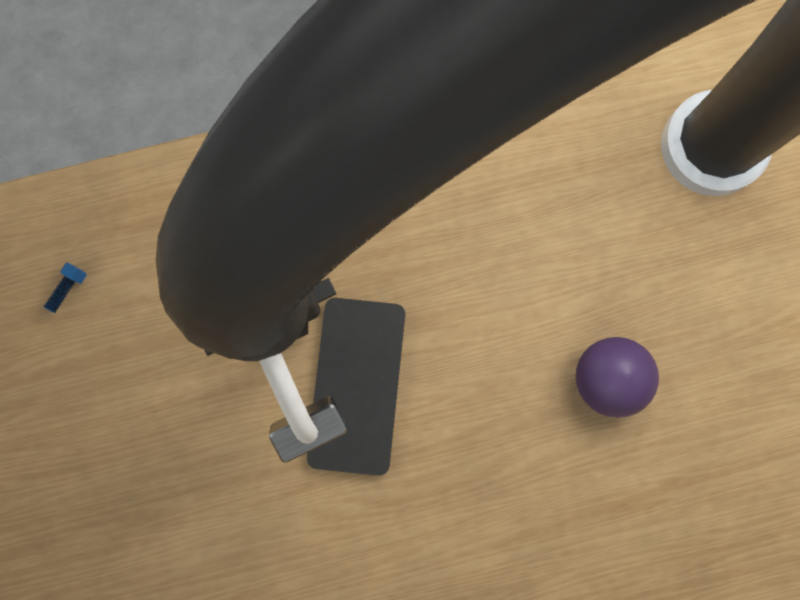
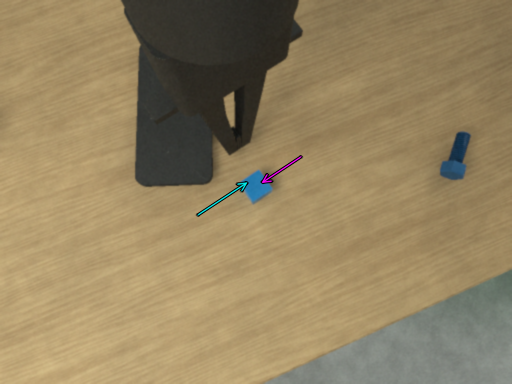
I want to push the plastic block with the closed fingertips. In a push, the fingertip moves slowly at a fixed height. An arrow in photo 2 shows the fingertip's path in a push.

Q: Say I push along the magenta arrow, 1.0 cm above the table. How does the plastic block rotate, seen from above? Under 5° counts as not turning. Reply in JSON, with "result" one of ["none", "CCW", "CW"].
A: {"result": "none"}
